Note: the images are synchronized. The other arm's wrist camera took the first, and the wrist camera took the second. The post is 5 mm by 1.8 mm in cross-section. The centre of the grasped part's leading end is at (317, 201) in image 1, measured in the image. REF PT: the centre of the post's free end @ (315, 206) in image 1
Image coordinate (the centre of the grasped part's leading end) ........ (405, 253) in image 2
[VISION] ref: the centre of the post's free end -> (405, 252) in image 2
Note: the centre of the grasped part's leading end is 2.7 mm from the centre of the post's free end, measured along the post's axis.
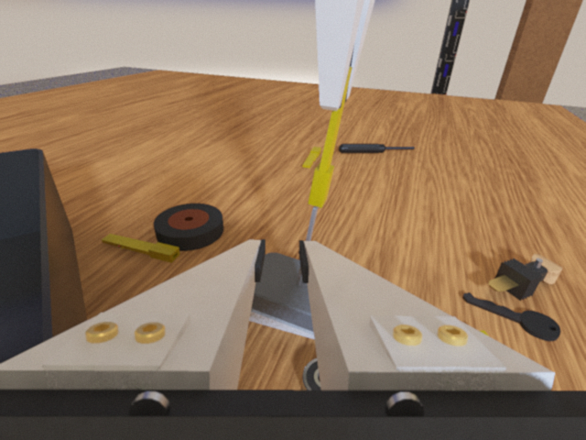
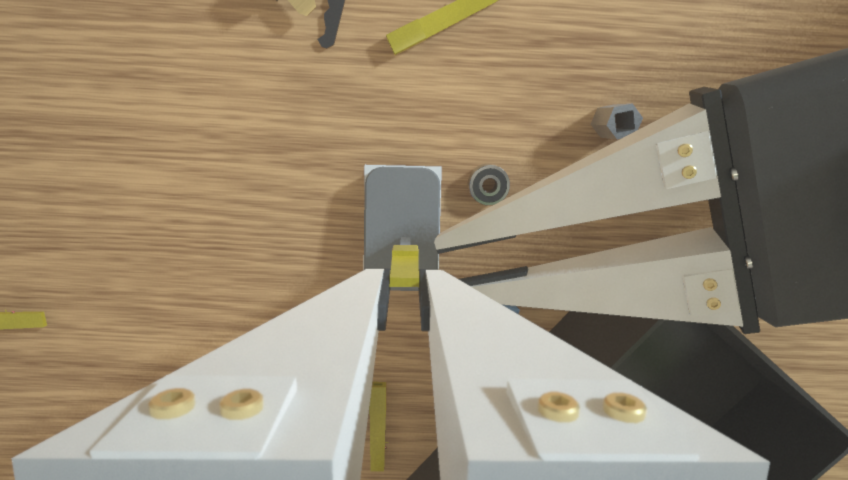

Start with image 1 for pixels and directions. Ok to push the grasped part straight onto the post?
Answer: Yes. It's lined up and straight, so slide it straight on.
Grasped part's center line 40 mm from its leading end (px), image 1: (334, 122)
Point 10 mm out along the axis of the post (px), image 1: (319, 188)
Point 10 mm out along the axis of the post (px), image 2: (405, 256)
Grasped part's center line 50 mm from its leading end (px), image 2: (404, 274)
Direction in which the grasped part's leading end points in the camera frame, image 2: [-0.03, -0.11, 0.99]
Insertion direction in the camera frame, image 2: [-0.03, -0.11, 0.99]
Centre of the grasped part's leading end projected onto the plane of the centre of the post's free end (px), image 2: (405, 252)
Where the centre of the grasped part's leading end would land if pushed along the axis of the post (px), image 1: (316, 206)
